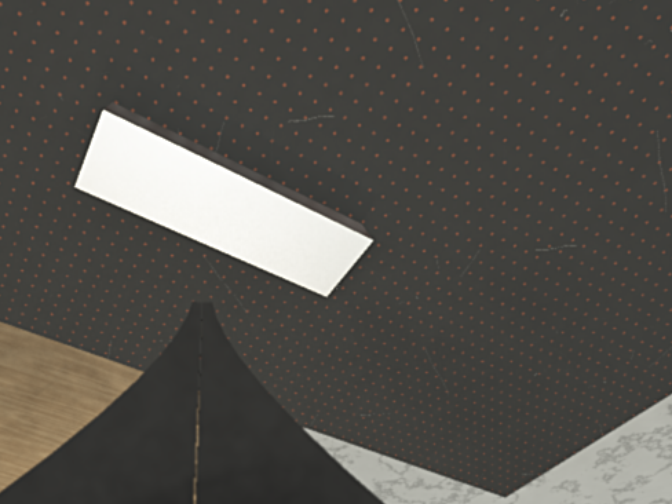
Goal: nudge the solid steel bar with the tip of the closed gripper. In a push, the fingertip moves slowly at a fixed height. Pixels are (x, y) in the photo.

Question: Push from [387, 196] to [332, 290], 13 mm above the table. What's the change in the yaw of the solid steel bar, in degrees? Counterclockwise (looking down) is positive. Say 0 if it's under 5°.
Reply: -23
